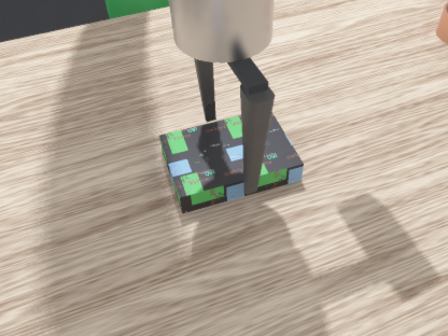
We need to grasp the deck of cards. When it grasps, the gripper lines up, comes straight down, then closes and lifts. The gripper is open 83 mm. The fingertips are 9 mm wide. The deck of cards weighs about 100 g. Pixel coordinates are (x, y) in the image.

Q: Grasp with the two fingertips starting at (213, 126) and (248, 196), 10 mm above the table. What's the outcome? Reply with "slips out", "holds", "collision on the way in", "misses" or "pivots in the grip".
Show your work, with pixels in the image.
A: Way in: clear.
The fingers overlap it by 10 mm from their tips.
Width at the pads: 68 mm
Once gripped, the pads press on it head-on.
Weight: about 100 g
Center of mass: (229, 157), 0 mm horizontally from the middle of where it's gripped
The pads can hold that.
Answer: holds
